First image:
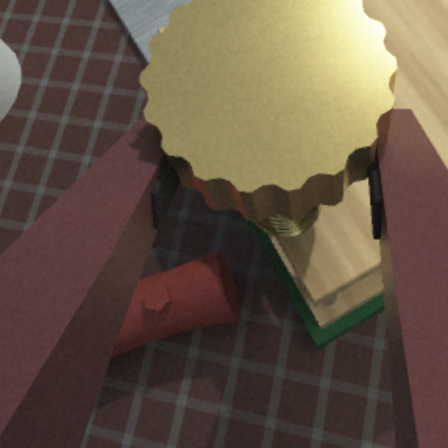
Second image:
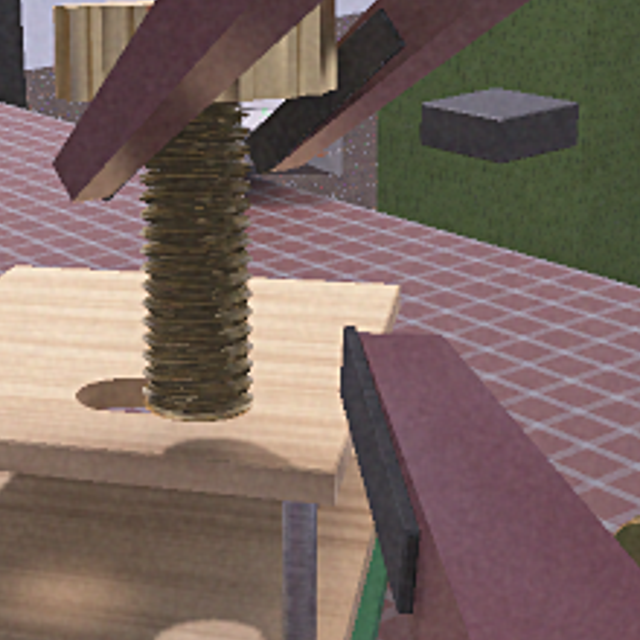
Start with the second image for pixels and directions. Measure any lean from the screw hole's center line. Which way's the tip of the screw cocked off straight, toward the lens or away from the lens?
Toward

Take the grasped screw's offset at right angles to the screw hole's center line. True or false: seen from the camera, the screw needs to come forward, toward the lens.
False

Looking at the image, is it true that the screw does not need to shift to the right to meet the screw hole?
Yes
